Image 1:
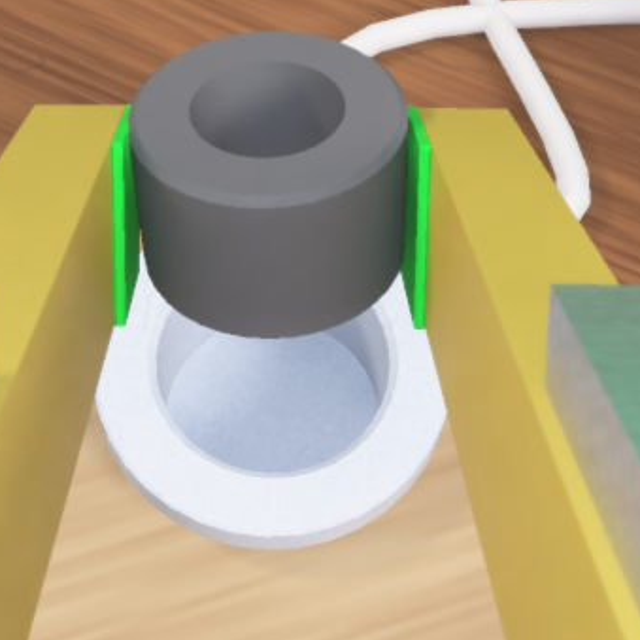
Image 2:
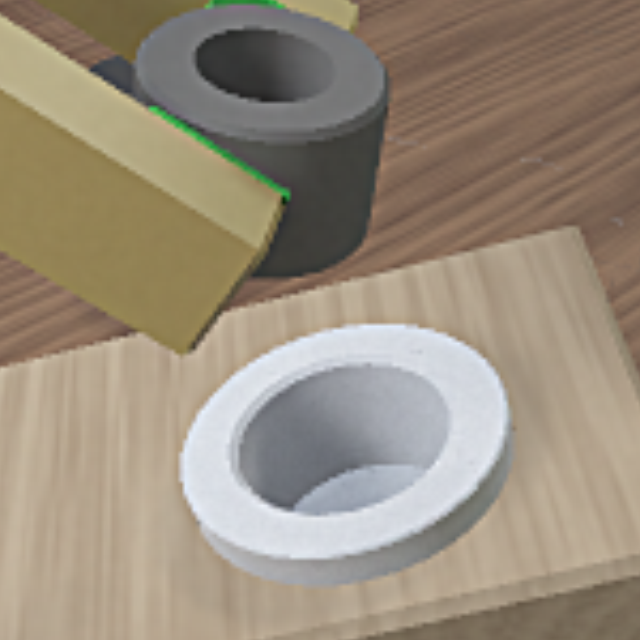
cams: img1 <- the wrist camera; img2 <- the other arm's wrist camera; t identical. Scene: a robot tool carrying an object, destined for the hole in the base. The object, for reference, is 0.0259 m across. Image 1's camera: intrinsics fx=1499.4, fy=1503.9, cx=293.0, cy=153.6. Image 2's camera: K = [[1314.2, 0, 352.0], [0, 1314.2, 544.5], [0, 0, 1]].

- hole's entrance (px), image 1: (273, 356)
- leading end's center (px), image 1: (274, 242)
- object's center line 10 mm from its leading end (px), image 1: (270, 165)
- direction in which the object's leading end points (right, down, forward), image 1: [0.03, 0.77, 0.64]
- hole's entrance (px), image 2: (341, 430)
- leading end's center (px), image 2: (253, 206)
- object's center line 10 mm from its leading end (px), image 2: (260, 125)
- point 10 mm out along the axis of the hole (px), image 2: (323, 370)
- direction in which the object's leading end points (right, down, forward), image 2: [-0.13, 0.66, 0.74]
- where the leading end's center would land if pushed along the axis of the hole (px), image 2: (323, 430)
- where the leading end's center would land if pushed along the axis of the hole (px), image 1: (272, 374)
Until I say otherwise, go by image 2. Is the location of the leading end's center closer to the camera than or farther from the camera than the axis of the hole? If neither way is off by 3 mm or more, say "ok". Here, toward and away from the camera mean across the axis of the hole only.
ok
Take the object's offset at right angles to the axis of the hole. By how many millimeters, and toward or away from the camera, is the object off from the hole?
1 mm away from the camera.
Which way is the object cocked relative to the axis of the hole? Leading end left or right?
left
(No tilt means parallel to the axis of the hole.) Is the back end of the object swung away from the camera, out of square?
No
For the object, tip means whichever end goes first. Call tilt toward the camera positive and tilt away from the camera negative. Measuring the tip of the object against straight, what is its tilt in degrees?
-6°
